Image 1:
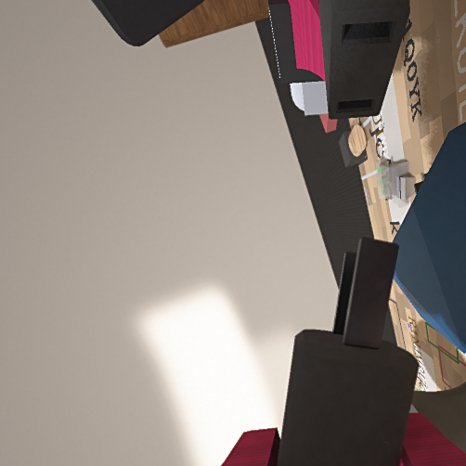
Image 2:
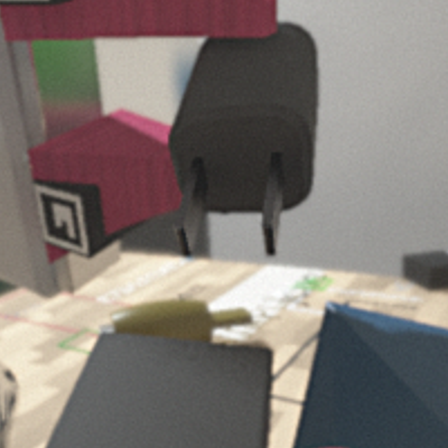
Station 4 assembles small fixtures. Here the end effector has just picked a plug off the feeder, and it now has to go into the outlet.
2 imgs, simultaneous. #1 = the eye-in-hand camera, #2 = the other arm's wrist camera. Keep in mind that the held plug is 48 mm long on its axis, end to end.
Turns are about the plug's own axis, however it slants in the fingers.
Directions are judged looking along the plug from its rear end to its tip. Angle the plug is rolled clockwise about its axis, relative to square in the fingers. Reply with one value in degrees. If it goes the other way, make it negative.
5
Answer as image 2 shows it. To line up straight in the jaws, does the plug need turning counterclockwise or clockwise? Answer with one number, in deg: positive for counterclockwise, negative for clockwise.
-5
